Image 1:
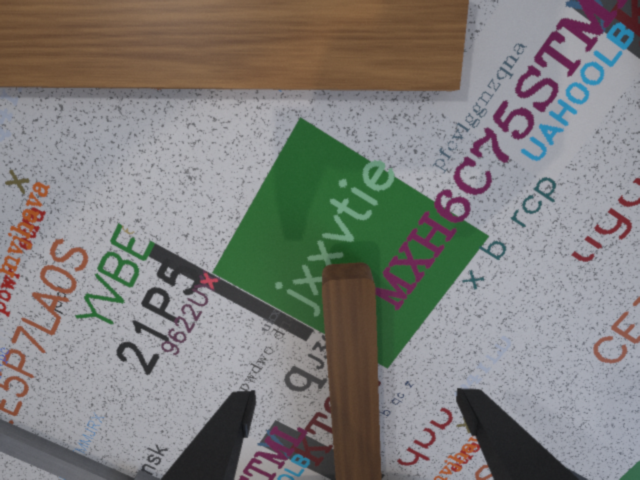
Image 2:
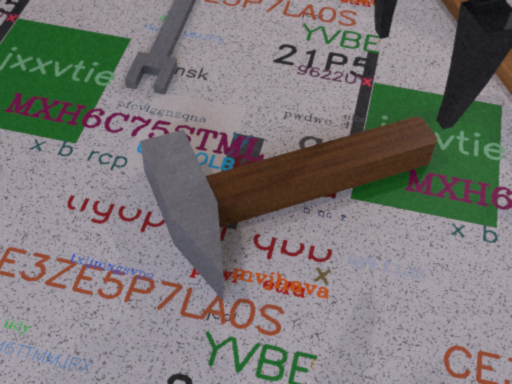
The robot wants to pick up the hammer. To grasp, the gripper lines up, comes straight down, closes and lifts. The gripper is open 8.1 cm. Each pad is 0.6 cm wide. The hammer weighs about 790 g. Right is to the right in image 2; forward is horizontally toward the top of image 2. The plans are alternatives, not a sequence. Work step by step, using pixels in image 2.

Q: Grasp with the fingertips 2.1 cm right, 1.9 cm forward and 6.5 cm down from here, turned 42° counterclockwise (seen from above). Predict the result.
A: Open fingertips: [368, 106] and [472, 146]
Their height above the table: 1.5 cm
Way in: clear.
The fingers overlap it by 0.9 cm from their tips.
They meet a corner or a slope.
That's too steep for friction to hold.
Answer: It slips out as the fingers close.

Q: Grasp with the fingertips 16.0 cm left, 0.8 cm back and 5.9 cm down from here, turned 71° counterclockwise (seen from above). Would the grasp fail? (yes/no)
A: Open fingertips: [112, 142] and [227, 143]
Their height above the table: 2.1 cm
Way in: clear.
The fingers overlap it by 1.1 cm from their tips.
They meet a corner or a slope.
That's too steep for friction to hold.
Answer: yes
